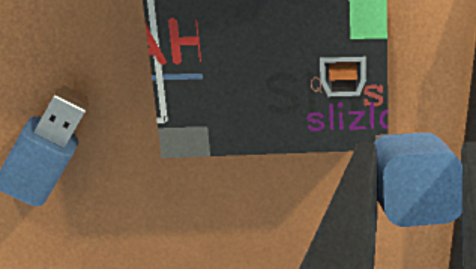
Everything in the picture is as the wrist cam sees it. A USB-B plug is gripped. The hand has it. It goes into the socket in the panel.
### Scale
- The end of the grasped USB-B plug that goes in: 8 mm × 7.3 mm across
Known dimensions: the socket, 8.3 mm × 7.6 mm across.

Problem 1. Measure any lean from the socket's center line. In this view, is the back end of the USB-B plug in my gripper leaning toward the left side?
No
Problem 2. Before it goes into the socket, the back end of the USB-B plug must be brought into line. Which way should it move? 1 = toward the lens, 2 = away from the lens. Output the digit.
2
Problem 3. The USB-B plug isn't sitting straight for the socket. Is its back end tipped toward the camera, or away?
Toward
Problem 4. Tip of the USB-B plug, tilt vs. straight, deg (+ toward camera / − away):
-16°
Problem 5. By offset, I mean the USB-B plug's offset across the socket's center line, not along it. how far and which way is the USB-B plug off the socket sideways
10.0 mm right
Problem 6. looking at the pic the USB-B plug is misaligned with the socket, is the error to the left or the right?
to the right
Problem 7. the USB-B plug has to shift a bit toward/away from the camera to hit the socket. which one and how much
away, 4.0 mm
